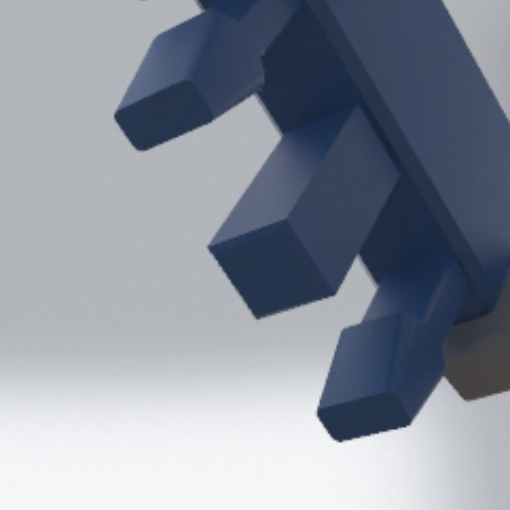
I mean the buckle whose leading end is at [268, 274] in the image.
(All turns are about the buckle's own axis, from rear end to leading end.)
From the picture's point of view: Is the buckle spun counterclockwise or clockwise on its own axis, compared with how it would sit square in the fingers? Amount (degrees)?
Clockwise, 8°
